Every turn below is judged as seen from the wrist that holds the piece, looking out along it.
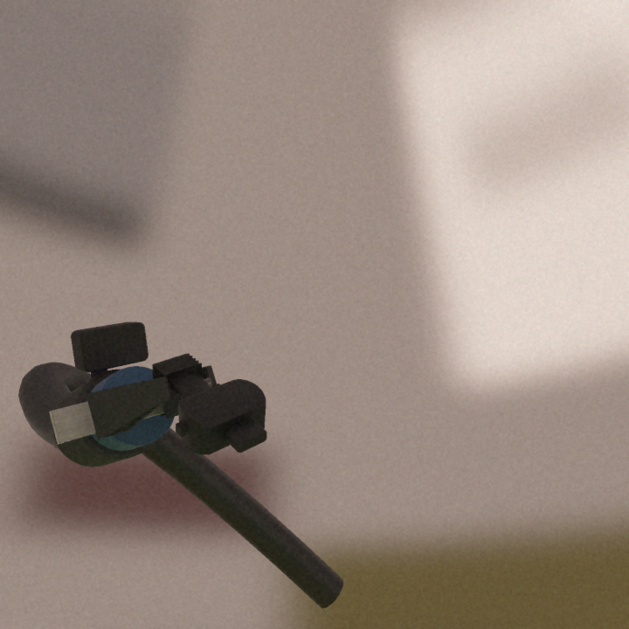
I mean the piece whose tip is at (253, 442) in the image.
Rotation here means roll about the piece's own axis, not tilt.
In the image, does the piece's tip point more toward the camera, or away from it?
toward
